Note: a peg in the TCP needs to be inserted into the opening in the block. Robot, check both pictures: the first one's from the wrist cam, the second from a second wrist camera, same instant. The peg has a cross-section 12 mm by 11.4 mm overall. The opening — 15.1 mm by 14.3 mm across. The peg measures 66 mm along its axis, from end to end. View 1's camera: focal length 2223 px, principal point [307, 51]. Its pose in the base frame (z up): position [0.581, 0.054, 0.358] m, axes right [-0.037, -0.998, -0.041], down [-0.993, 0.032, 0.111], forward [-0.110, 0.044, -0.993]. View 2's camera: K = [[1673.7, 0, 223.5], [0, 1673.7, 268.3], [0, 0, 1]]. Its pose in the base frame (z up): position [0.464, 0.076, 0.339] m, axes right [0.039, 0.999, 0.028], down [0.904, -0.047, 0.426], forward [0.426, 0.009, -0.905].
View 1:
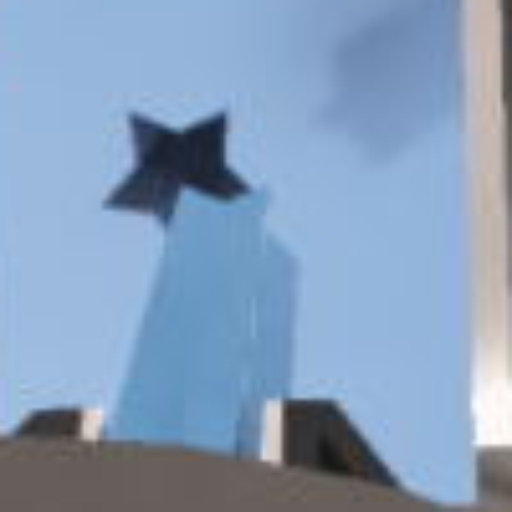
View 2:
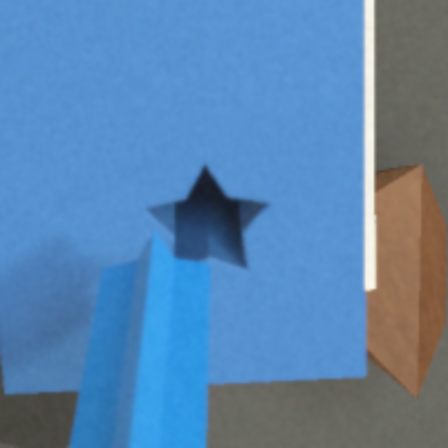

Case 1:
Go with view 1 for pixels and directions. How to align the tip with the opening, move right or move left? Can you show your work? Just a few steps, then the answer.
Tip at [228, 242], opening at [181, 177]
Gap along the axis ≈ 20.5 mm
Pushed straight in, it lands at [244, 200]
Its miss has a component of 62.7 px right
Scale that way ≈ 10.52 px/mm
Offset = 62.7 / 10.52 = 6.0 mm
Answer: Left

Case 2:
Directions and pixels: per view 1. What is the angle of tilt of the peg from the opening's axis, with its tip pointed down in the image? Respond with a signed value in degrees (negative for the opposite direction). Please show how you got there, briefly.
Tip at [228, 242]
30 mm back along its center line: [209, 346]
If it were straight, that would be at [196, 324]
The difference has a component of 21.8 px down in the image
At about 13.54 px/mm, that's 21.8 / 13.54 = 1.6 mm
Its back end leans asin(1.6 / 30) = 3° that way, so its tip points up in the image
Answer: -3

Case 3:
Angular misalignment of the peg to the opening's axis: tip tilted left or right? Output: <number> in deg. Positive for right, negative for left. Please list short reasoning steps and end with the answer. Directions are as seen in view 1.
Tip at [228, 242]
30 mm back along its center line: [209, 346]
If it were straight, that would be at [196, 324]
The difference has a component of 12.3 px right
At about 13.78 px/mm, that's 12.3 / 13.78 = 0.9 mm
Its back end leans asin(0.9 / 30) = 2° that way, so its tip points left
Answer: -2

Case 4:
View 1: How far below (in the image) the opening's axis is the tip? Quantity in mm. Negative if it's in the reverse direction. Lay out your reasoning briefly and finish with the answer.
Tip at [228, 242], opening at [181, 177]
Gap along the axis ≈ 20.5 mm
Pushed straight in, it lands at [244, 200]
Its miss has a component of 22.4 px down in the image
Scale that way ≈ 10.4 px/mm
Offset = 22.4 / 10.4 = 2.2 mm
Answer: 2.2

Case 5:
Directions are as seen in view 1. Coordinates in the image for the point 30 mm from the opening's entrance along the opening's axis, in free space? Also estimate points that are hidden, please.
[146, 239]

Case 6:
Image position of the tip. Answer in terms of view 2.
[157, 282]

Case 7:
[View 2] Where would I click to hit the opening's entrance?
[207, 225]

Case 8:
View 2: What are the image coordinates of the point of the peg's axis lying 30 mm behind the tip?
[145, 404]

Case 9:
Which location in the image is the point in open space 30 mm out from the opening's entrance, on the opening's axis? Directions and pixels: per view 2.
[213, 338]

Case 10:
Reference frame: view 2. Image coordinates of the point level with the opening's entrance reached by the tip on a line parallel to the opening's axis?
[158, 210]
